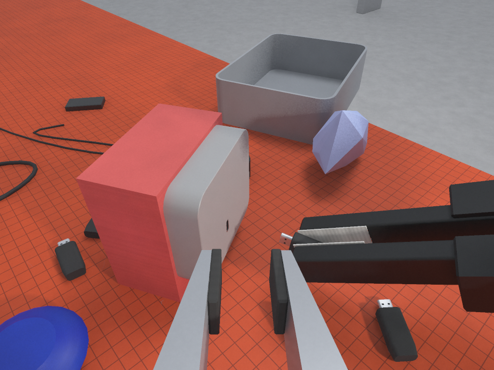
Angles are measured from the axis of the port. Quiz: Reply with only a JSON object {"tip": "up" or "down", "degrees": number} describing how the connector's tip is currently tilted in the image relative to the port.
{"tip": "up", "degrees": 9}
